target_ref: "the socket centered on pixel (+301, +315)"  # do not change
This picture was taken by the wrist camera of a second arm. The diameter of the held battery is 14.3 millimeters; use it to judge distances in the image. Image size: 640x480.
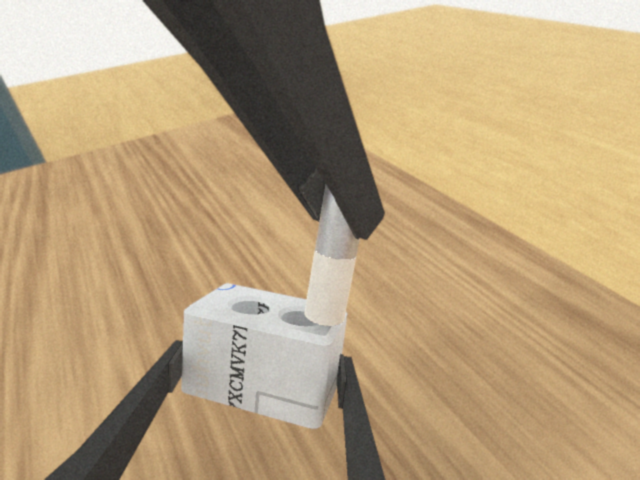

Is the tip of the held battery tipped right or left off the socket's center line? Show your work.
Tip at x=324, y=316
30 mm back along its center line: x=338, y=236
If it were straight, that would be at x=334, y=234
The difference has a component of 4.4 px right
At about 2.96 px/mm, that's 4.4 / 2.96 = 1.5 mm
Its tail end leans asin(1.5 / 30) = 3° that way, so its tip points left
Answer: Left
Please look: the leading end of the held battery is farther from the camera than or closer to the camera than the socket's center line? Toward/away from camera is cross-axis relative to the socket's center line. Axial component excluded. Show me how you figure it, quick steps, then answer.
Tip at x=324, y=316, socket at x=301, y=315
Gap along the axis ≈ 3.2 mm
Pushed straight in, it lands at x=323, y=324
Its miss has a component of 6.6 px closer to the camera
Scale that way ≈ 1.15 px/mm
Offset = 6.6 / 1.15 = 5.7 mm
Answer: Closer
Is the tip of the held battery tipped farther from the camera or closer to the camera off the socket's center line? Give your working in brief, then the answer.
If it were straight, the held battery would be seen about 66° from end-on
It's seen about 64° from end-on
Its tail end leans 66 - 64 = 2° closer to the camera, so its tip points farther from the camera
Answer: Farther
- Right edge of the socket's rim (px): x=321, y=317
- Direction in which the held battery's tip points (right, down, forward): [-0.16, 0.95, 0.27]
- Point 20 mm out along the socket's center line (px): x=307, y=264
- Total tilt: 4°
